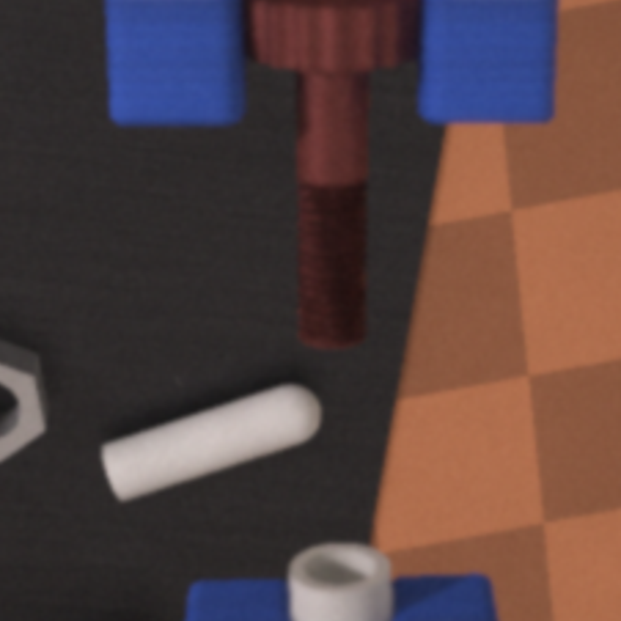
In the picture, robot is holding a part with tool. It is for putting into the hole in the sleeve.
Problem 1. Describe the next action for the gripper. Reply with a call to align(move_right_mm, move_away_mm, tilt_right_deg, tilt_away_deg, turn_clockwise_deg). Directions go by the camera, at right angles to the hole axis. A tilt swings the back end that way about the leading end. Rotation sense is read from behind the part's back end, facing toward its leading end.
align(0.1, -1.2, -2, 1, 0)
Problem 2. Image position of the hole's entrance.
[340, 567]
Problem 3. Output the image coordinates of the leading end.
[332, 337]
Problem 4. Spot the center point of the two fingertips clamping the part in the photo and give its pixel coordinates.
[332, 120]
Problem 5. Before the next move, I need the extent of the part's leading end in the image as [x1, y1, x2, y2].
[298, 324, 366, 349]
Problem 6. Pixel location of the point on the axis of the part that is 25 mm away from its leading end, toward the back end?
[332, 37]
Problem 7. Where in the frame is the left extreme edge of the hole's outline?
[303, 568]
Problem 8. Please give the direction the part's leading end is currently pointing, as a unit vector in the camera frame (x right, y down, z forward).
[0.00, 0.88, 0.48]
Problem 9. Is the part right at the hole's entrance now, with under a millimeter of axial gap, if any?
No
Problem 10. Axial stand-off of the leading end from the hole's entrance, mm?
22 mm
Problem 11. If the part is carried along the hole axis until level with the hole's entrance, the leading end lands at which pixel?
[339, 560]
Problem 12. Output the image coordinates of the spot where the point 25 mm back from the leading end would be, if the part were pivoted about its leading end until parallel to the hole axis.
[323, 35]
